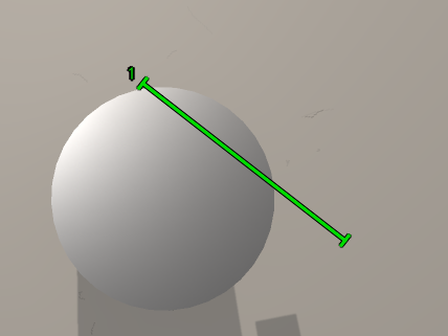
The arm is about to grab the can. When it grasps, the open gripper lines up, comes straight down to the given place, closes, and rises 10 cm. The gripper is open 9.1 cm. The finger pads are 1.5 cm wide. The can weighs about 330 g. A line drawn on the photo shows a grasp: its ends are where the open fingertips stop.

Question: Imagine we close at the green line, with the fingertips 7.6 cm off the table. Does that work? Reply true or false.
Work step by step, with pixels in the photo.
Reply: Open fingertips: (142, 83) and (345, 240)
Way in: clear.
The fingers overlap it by 4.6 cm from their tips.
They meet a corner or a slope.
That's too steep for friction to hold.
Answer: false
